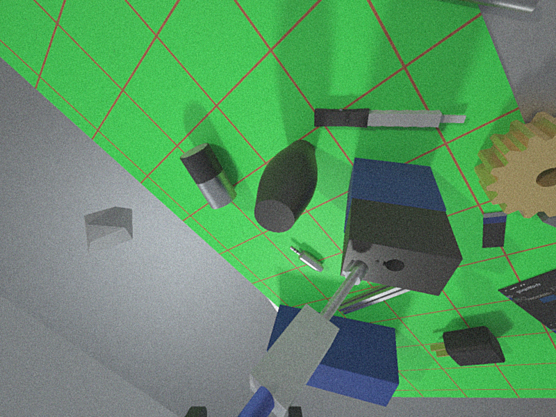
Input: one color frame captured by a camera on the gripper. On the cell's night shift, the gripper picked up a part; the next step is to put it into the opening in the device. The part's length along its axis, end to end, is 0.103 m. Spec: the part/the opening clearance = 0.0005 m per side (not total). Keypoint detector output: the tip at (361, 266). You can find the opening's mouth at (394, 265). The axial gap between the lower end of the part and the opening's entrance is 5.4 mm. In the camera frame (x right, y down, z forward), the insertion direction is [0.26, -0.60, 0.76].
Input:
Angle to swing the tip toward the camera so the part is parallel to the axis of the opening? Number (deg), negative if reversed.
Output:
6
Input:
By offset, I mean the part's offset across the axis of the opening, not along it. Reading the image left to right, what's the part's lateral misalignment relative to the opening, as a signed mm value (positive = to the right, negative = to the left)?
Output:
-16 mm
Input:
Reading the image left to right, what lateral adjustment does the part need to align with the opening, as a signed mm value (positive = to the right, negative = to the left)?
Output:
+16 mm
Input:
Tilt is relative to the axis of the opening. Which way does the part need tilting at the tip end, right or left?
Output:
Left
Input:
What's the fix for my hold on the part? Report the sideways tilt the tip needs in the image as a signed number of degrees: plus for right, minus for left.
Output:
-23°
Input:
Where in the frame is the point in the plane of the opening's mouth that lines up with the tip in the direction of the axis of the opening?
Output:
(361, 257)
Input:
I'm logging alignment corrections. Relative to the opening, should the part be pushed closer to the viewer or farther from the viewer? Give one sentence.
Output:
It should be pushed farther from the viewer.
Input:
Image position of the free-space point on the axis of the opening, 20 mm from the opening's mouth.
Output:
(398, 300)
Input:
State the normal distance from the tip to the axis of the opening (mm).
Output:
16 mm
